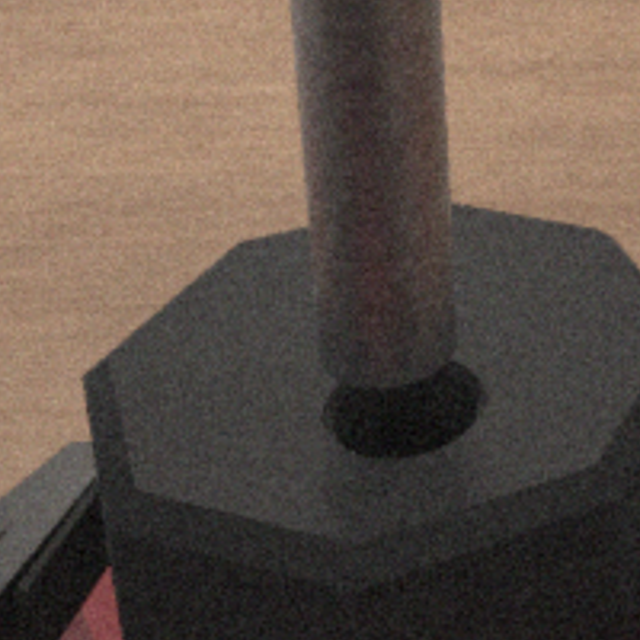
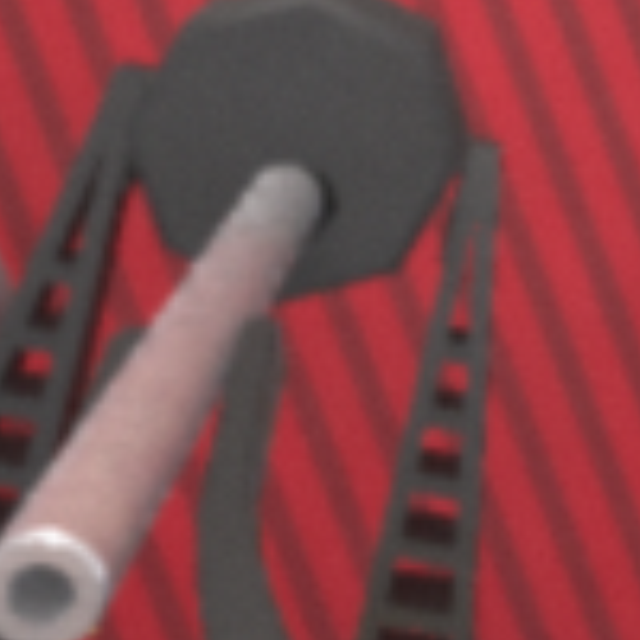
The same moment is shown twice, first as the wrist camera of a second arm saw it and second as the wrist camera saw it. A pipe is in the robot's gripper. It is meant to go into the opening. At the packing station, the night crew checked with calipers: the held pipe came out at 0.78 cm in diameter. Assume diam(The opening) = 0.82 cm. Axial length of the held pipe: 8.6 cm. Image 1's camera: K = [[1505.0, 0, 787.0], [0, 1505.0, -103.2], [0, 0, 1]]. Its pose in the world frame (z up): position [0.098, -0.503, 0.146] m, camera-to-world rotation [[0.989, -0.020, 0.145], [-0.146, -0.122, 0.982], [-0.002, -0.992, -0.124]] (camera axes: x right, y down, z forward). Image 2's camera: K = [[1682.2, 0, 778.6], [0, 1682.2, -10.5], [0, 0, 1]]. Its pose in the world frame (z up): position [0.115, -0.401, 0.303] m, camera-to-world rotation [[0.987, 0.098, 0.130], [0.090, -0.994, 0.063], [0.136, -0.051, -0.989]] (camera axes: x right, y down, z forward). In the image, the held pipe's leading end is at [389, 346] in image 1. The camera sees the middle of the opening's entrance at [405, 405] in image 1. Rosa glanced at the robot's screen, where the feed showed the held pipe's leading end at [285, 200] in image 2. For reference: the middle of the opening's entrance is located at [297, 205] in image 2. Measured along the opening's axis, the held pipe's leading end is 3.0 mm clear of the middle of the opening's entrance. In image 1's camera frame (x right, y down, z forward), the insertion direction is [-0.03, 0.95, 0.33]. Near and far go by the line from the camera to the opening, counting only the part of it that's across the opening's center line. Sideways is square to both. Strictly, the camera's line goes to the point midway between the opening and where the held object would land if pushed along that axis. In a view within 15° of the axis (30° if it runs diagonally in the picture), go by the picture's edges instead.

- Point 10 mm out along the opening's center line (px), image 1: [395, 255]
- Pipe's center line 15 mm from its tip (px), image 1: [373, 113]
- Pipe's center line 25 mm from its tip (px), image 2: [240, 272]
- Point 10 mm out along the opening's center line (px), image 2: [281, 232]
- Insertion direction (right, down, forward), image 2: [-0.11, -0.16, 0.98]
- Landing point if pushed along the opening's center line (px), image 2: [290, 192]
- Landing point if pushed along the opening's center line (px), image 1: [392, 390]
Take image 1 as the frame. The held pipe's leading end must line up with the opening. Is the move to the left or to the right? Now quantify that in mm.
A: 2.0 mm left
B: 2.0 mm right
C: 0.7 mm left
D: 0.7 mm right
D
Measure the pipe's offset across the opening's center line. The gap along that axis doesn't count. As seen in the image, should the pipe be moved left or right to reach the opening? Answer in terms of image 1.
Right
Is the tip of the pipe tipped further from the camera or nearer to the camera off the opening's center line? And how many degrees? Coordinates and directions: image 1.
0°
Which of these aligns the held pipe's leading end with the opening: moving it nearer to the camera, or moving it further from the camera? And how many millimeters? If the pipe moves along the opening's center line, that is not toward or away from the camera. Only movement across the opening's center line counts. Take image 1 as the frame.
1.6 mm nearer
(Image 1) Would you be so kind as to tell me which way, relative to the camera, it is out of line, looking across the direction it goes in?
Away from the camera
